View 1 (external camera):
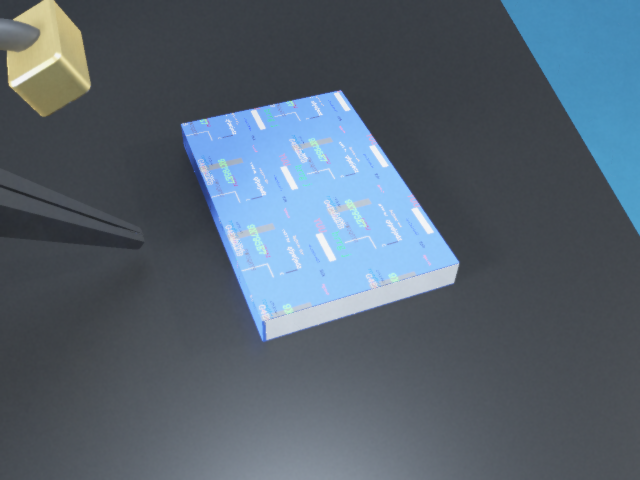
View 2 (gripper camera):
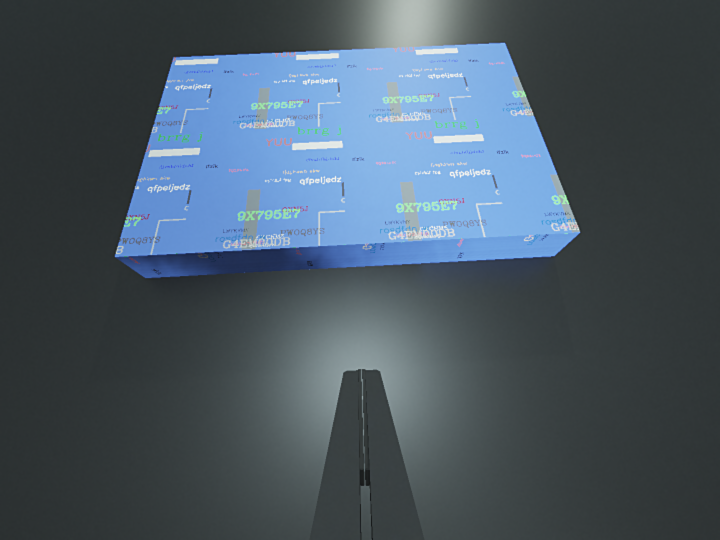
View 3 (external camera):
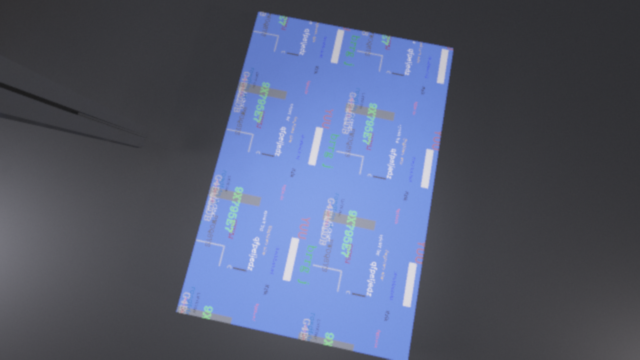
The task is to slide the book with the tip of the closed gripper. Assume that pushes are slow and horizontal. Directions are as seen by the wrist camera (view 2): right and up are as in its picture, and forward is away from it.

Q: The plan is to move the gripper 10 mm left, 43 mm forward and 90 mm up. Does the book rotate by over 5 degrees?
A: No

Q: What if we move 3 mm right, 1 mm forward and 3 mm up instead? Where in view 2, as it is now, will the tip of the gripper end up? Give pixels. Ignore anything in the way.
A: (371, 367)

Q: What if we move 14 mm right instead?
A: (401, 375)

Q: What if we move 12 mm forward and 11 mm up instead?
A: (361, 338)
